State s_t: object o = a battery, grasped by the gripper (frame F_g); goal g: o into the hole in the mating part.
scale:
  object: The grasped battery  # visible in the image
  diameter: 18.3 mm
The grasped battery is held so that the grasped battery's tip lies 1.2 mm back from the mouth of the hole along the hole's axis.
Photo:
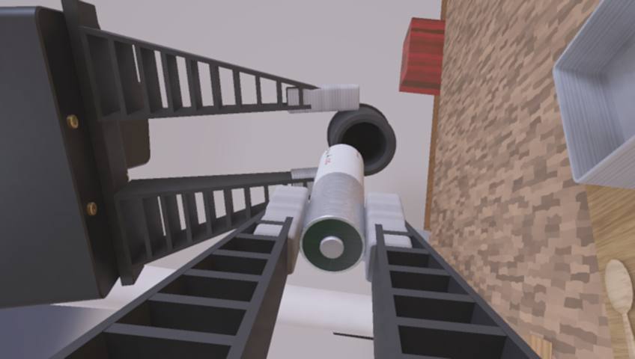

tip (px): [341, 164]
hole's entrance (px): [364, 145]
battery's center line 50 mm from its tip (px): [335, 220]
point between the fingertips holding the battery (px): [336, 206]
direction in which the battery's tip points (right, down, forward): [0.10, -0.37, 0.92]
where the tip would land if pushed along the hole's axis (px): [341, 164]
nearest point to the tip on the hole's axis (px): [364, 146]
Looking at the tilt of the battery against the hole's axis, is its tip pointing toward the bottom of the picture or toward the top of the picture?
up
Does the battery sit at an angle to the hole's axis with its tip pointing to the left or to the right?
right
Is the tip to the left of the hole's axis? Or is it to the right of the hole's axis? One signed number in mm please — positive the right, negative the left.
-9
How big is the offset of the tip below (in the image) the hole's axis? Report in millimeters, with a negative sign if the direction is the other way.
8
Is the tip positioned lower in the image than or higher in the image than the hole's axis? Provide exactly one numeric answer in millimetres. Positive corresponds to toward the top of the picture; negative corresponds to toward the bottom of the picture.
-8
